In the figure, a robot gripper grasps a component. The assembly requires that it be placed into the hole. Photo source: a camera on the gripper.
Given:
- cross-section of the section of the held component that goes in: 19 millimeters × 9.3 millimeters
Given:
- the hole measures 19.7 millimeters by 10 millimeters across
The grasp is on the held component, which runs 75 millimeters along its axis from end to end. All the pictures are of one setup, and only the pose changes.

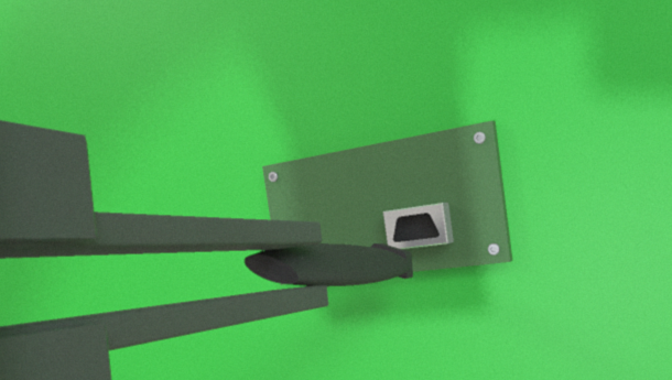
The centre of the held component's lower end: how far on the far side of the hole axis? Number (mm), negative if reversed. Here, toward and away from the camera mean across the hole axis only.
+5
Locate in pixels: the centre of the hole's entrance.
(414, 227)
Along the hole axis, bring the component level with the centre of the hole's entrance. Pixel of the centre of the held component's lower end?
(407, 256)

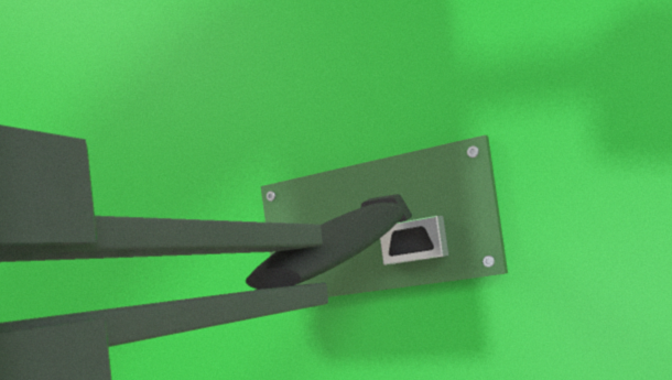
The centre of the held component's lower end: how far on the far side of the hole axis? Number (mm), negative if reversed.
+3
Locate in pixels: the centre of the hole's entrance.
(409, 240)
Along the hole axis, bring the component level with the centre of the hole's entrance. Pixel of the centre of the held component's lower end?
(403, 207)

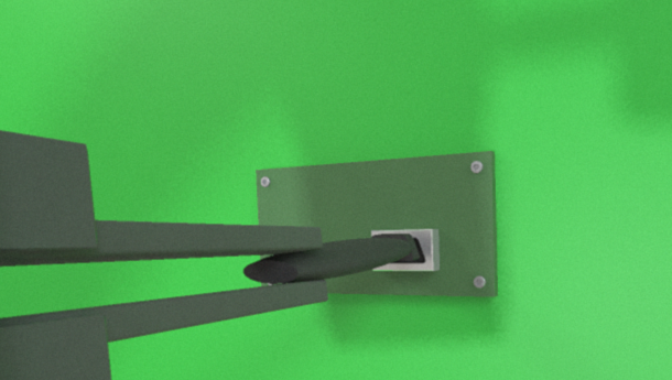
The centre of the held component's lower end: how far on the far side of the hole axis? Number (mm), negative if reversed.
0
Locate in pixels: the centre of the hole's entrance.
(401, 250)
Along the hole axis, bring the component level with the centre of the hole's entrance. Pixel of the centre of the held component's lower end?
(401, 245)
